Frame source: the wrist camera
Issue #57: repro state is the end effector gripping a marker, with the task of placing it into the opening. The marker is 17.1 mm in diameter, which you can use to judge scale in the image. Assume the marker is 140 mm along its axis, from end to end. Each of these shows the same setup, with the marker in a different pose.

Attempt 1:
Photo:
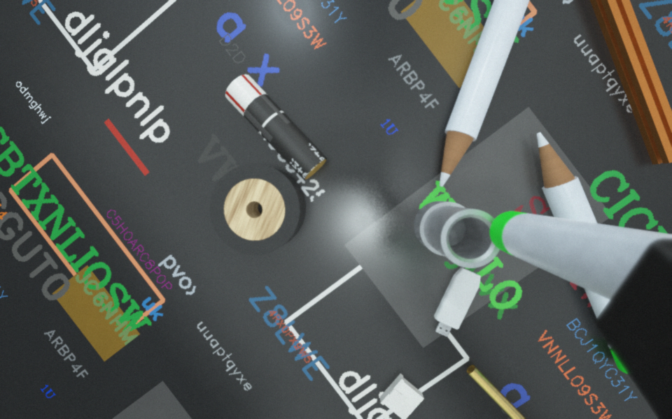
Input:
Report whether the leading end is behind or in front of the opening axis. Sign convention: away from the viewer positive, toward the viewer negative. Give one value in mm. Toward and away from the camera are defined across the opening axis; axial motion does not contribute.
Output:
13.7
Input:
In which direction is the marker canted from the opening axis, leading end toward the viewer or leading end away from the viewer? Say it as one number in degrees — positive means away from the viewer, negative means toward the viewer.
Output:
2
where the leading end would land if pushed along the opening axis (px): (509, 231)
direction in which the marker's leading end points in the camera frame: [0.10, -0.06, 0.99]
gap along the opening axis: 0.8 mm

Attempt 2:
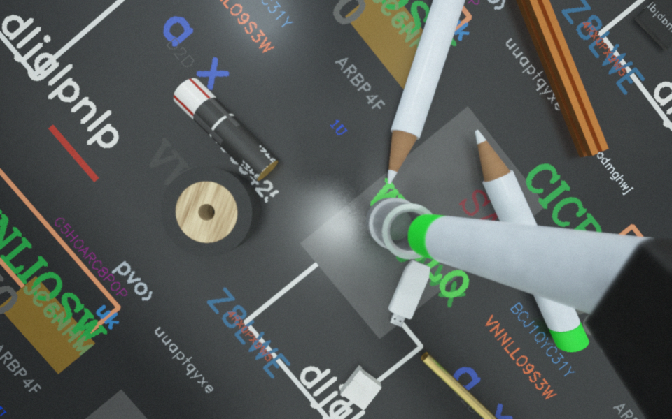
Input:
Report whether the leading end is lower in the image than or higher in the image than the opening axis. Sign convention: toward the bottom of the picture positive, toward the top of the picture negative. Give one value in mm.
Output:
-0.2
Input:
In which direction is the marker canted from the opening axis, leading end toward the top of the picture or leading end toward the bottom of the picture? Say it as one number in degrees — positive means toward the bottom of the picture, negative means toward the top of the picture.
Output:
0
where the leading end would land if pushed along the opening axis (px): (417, 231)
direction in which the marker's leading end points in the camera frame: [-0.27, -0.04, 0.96]
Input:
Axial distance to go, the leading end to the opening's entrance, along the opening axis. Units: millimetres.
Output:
Hard to tell when looking along the axis: about 9 to 26 mm. A look from the side would help.

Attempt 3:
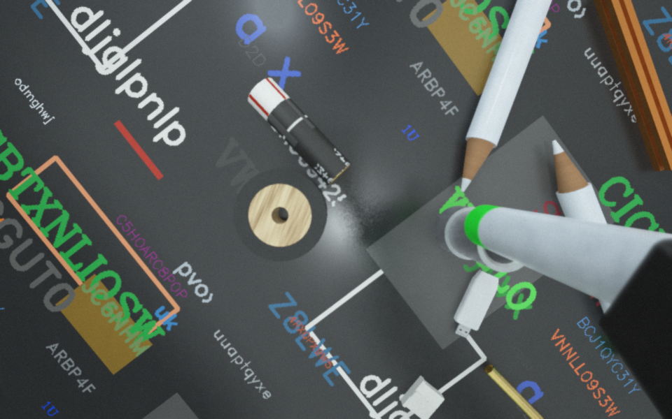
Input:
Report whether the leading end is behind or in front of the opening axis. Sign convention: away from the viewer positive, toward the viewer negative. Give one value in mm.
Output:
-14.2
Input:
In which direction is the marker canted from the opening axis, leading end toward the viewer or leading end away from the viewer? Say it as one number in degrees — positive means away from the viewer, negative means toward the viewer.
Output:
-1
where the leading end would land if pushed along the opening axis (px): (477, 223)
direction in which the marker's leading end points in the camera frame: [-0.01, -0.09, 1.00]
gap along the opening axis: 5.8 mm

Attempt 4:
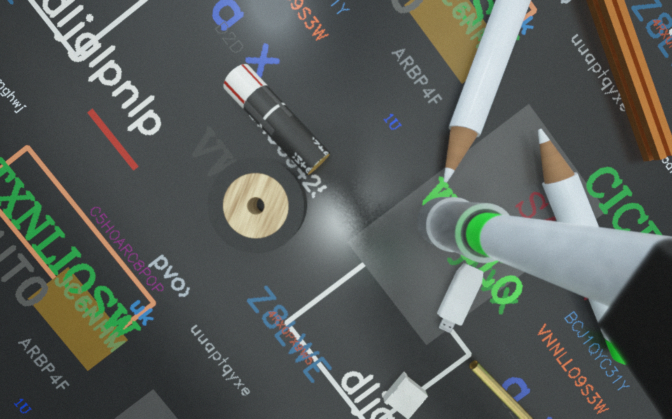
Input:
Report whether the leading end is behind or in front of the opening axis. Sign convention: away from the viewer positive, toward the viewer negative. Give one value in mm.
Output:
0.0
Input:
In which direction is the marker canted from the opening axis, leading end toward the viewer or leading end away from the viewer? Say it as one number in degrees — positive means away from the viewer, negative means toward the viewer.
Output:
0
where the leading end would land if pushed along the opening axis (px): (485, 233)
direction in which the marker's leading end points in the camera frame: [0.00, -0.05, 1.00]
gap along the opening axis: 0.5 mm
